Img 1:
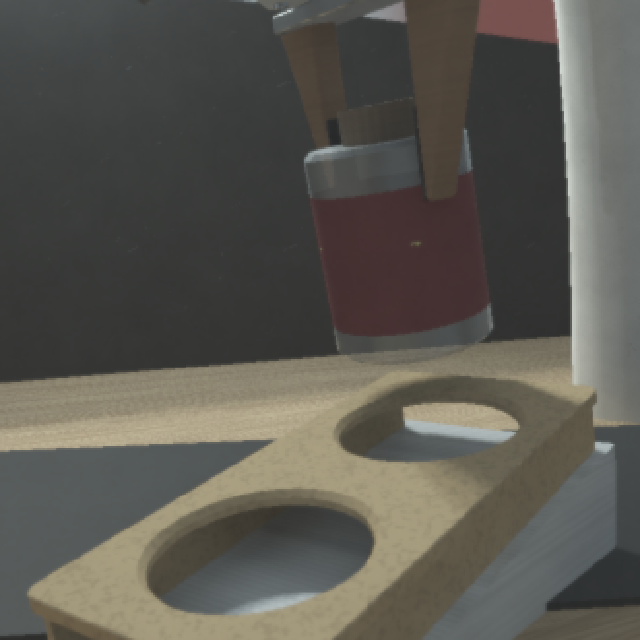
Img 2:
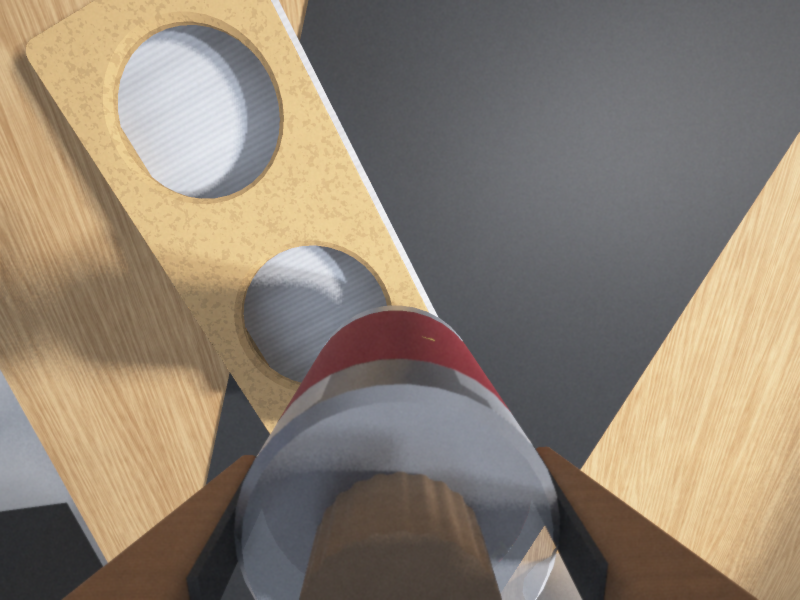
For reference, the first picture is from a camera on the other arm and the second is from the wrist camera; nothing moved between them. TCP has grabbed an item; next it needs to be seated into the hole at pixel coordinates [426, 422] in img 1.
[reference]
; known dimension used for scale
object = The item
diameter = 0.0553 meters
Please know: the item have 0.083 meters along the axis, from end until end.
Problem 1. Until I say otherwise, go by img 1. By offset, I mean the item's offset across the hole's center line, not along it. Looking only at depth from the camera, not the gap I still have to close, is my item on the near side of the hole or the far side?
It's on the far side.
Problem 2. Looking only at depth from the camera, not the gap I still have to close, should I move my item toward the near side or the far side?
Toward the near side.
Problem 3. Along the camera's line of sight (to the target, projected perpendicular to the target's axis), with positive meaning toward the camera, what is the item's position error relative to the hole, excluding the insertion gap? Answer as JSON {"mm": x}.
{"mm": -35.7}
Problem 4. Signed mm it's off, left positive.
0.8 mm
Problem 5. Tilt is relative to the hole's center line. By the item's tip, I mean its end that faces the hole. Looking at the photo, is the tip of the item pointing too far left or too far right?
It's pointing too far right.
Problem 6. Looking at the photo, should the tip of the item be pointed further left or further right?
It should be pointed further left.
